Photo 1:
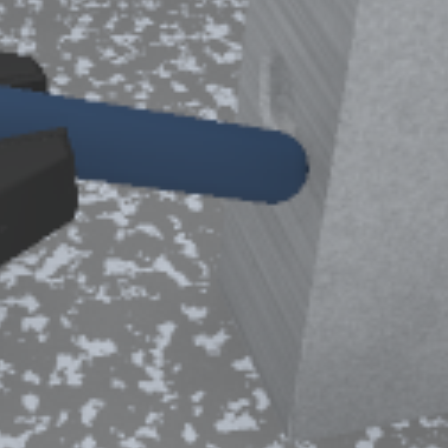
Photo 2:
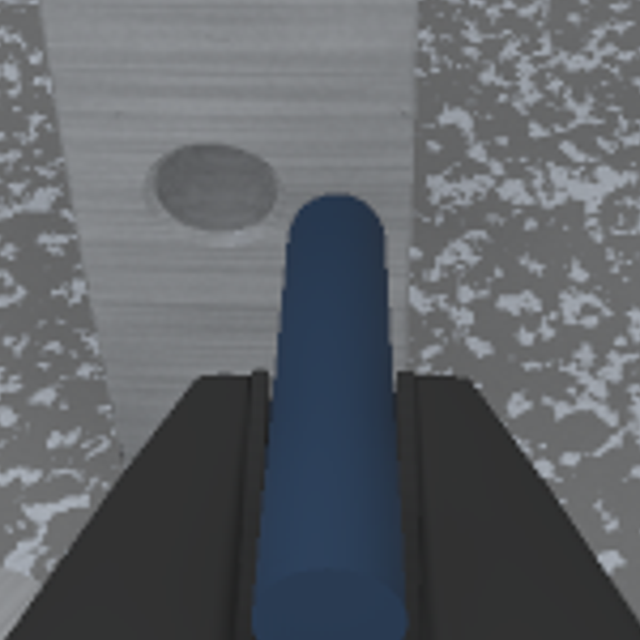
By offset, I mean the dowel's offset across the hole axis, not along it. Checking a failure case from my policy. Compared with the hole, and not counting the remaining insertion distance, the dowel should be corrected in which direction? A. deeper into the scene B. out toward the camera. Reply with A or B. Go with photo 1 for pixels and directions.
A
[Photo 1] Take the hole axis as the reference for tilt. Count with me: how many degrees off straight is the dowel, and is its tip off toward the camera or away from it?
12 degrees, away from the camera.
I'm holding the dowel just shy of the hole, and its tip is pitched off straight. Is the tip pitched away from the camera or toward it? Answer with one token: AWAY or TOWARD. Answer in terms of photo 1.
AWAY
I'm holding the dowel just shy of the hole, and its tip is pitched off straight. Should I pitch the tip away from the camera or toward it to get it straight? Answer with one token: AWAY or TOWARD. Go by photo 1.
TOWARD
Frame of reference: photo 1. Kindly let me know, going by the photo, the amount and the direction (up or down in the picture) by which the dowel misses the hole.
Down, 9 mm
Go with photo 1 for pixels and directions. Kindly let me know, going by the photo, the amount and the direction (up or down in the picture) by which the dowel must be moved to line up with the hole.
Up, 9 mm
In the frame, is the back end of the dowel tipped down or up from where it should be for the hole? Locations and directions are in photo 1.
up
